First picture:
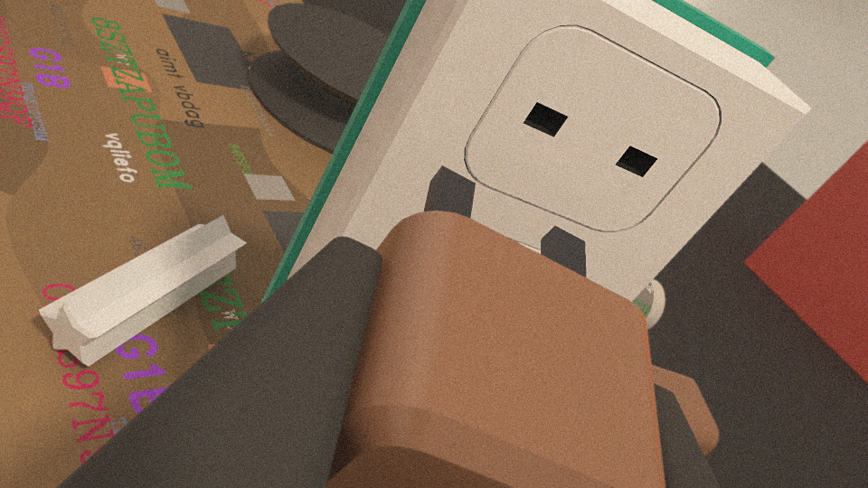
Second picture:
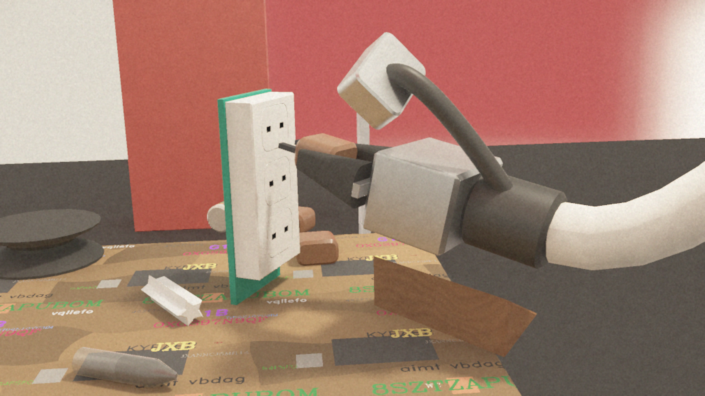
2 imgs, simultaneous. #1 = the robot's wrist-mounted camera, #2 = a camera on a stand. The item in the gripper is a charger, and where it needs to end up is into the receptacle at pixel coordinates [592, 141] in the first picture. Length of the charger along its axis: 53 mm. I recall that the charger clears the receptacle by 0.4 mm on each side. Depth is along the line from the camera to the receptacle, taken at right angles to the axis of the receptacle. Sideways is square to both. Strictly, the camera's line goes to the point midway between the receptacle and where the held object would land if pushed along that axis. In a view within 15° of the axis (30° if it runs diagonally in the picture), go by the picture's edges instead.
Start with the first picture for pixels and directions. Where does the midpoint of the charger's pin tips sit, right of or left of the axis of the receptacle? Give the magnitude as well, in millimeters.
left, 18.1 mm
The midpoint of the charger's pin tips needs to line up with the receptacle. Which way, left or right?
right
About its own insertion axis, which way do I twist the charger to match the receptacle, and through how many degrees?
Counterclockwise, through 2 degrees.
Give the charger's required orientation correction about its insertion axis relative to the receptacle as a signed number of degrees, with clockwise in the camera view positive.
-2°
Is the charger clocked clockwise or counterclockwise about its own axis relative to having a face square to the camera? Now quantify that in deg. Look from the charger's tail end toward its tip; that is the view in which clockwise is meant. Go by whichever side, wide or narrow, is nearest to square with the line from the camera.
clockwise, 30 deg
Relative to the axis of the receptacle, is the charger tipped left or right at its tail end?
left
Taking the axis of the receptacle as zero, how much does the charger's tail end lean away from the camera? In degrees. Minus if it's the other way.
0
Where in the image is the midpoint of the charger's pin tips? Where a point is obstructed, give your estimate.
(509, 209)
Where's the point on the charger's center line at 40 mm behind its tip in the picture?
(491, 422)
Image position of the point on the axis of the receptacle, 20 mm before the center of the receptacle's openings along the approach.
(624, 200)
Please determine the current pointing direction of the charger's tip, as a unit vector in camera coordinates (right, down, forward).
[0.14, -0.70, 0.70]
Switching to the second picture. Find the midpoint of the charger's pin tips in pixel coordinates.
(288, 143)
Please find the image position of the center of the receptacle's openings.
(275, 127)
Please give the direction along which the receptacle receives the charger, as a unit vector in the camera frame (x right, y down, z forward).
[-0.92, -0.08, 0.38]
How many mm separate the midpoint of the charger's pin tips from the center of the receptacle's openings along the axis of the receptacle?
20.8 mm
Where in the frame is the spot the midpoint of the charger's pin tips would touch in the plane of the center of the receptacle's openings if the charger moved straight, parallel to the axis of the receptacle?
(265, 142)
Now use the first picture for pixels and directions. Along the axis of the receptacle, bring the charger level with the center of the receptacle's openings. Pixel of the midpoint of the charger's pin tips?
(490, 146)
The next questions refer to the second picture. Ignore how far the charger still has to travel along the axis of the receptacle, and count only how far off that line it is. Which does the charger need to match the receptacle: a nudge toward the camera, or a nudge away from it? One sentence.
It needs a nudge away from the camera.
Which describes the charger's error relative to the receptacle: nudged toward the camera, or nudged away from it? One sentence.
It's nudged toward the camera.
